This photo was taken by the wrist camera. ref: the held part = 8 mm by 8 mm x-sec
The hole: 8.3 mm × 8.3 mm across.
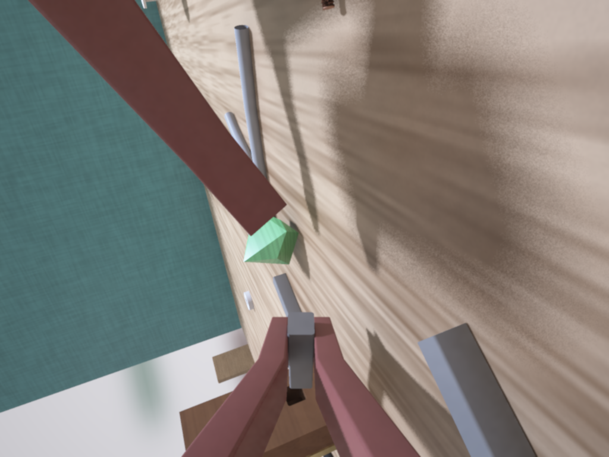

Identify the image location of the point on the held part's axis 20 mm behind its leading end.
(301, 346)
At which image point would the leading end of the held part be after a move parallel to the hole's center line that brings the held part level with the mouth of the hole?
(304, 415)
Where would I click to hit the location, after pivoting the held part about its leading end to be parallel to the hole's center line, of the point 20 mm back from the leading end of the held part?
(297, 344)
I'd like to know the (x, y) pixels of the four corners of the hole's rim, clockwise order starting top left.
(281, 388), (299, 381), (307, 398), (288, 406)
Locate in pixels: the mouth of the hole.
(294, 393)
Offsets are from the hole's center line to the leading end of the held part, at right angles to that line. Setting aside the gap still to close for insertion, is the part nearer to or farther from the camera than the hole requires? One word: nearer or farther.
nearer
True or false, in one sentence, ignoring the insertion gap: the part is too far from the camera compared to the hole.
False, it is not too far from the camera.
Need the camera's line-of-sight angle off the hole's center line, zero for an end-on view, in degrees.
28
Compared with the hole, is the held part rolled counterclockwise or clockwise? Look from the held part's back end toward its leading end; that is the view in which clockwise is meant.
clockwise
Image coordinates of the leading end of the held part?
(301, 377)
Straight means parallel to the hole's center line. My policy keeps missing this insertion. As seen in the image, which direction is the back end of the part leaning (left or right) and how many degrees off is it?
Right, 3 degrees
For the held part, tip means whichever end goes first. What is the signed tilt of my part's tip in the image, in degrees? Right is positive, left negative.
-3°
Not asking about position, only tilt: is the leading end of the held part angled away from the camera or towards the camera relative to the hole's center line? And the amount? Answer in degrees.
2° away
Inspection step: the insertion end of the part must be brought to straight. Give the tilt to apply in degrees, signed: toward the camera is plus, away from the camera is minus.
2°
